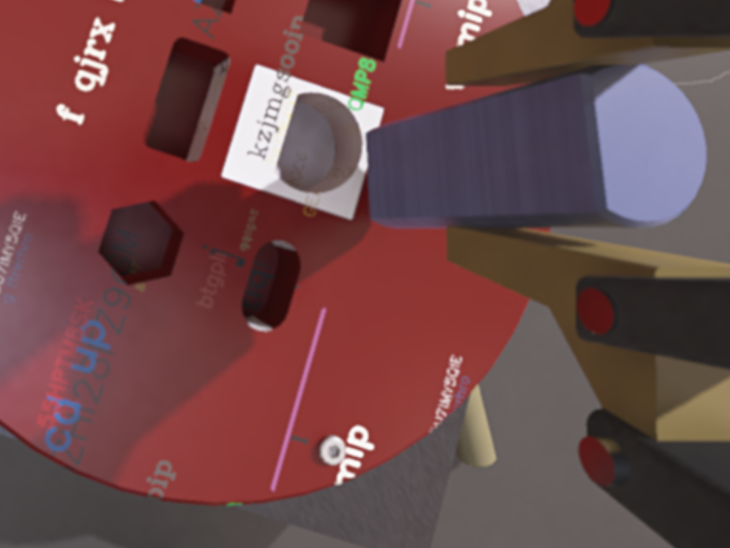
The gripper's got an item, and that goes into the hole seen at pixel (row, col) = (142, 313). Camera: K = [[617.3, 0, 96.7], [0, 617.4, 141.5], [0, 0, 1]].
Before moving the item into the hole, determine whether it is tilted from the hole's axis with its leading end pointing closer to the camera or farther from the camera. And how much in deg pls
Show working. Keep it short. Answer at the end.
Leading end at [393, 176]
30 mm back along its center line: [523, 157]
If it were straight, that would be at [511, 171]
The difference has a component of 13.7 px farther from the camera
At about 6.81 px/mm, that's 13.7 / 6.81 = 2.0 mm
Its back end leans asin(2.0 / 30) = 4° that way, so its leading end points closer to the camera
So: Closer, 4°
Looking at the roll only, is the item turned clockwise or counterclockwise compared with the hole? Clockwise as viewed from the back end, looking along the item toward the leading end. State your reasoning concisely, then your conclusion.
Across its leading end, its midline runs from [389, 128] to [396, 224]
Matched to the hole, that would run from [403, 131] to [382, 221]
So it's rolled about 18° counterclockwise
So: Counterclockwise
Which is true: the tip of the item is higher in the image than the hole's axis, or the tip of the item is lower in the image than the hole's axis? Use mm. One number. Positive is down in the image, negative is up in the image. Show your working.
Leading end at [393, 176], hole at [313, 142]
Gap along the axis ≈ 8.4 mm
Pushed straight in, it lands at [370, 176]
Its miss has a component of 40.2 px down in the image
Scale that way ≈ 5.01 px/mm
Offset = 40.2 / 5.01 = 8.0 mm
So: 8.0
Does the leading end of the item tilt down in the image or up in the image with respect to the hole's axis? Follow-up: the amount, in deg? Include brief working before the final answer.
Leading end at [393, 176]
30 mm back along its center line: [523, 157]
If it were straight, that would be at [511, 171]
The difference has a component of 12.7 px up in the image
At about 7.25 px/mm, that's 12.7 / 7.25 = 1.8 mm
Its back end leans asin(1.8 / 30) = 3° that way, so its leading end points down in the image
So: Down, 3°
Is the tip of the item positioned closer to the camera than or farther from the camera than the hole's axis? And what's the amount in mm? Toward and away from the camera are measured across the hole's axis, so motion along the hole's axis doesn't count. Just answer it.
Farther, 10.7 mm
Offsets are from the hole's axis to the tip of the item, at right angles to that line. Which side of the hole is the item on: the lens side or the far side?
the far side
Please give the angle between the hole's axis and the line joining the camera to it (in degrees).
24°
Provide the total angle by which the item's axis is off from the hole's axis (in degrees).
5°
